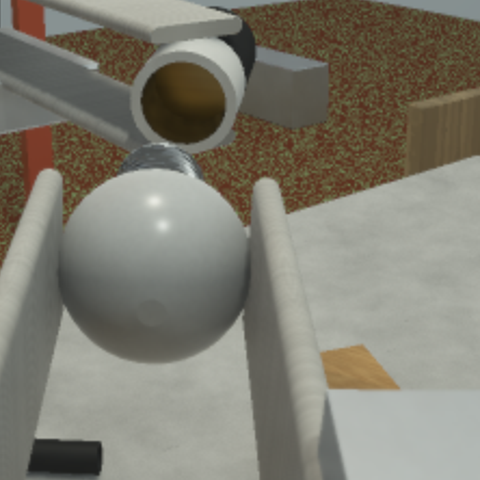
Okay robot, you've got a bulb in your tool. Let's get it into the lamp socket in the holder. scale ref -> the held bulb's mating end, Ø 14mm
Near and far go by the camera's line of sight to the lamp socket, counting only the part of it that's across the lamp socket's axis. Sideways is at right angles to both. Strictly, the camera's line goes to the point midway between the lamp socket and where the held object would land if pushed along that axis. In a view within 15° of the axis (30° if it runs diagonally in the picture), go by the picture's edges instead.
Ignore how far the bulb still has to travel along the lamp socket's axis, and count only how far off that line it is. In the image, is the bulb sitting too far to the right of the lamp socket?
Yes
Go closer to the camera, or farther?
Closer.
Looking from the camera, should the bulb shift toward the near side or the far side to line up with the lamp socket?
Near side
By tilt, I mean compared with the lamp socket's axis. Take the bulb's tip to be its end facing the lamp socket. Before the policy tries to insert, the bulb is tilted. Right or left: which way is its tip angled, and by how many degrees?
Left, 7.7 degrees
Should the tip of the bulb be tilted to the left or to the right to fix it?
The tip should be tilted to the right.
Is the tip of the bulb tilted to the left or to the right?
The tip is tilted to the left.
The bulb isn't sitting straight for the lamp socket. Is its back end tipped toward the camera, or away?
Toward
